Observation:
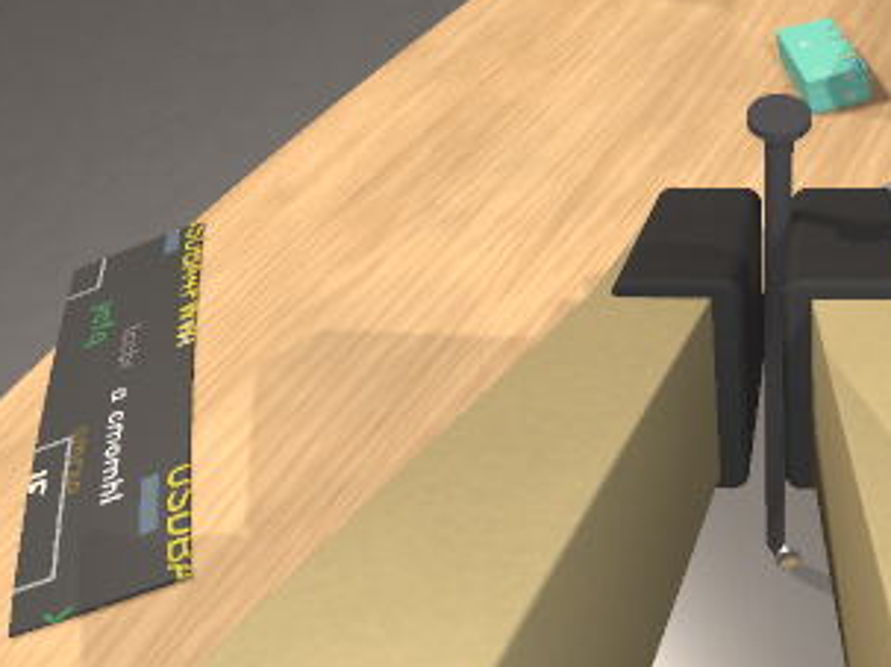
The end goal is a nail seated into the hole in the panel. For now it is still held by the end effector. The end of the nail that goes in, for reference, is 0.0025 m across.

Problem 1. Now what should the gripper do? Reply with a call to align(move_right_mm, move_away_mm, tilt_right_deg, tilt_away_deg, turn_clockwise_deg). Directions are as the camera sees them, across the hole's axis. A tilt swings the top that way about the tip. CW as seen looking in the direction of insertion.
align(1.5, -0.3, -8, 9, 0)
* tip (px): (775, 554)
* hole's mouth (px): (787, 557)
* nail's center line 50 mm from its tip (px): (776, 321)
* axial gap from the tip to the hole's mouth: 1 mm
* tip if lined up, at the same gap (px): (786, 552)
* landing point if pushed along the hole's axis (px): (776, 558)
